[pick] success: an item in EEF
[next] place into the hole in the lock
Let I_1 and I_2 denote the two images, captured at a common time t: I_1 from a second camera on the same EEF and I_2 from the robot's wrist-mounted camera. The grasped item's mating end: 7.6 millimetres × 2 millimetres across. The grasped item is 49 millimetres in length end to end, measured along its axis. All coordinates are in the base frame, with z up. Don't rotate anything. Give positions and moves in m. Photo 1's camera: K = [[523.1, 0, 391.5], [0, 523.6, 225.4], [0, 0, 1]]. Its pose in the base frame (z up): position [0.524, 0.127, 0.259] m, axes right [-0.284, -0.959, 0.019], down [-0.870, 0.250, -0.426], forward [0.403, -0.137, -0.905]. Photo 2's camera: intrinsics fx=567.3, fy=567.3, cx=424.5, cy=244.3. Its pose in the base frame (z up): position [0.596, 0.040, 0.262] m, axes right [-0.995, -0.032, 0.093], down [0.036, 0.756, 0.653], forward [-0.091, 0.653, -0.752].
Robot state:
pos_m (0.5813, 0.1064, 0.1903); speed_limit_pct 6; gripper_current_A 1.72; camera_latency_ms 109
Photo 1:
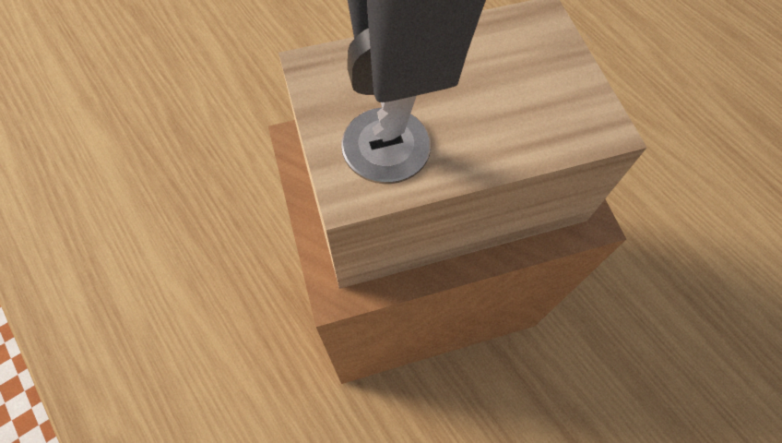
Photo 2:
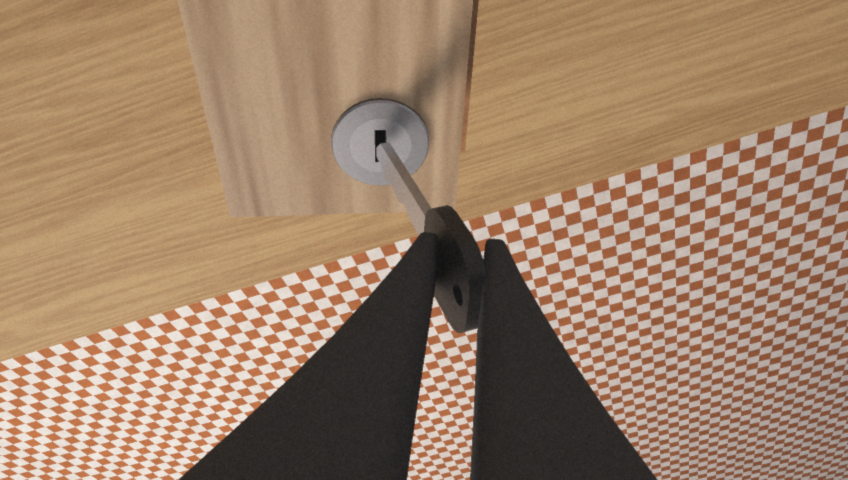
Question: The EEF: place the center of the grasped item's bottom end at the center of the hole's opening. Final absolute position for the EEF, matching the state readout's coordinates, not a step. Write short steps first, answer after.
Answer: Now at (0.5813, 0.1064, 0.1903)
Move by (0.0000, 0.0001, -0.0022)
x: 0.5813 + 0.0000 = 0.5813
y: 0.1064 + 0.0001 = 0.1065
z: 0.1903 - 0.0022 = 0.1881
Answer: (0.5813, 0.1065, 0.1881)
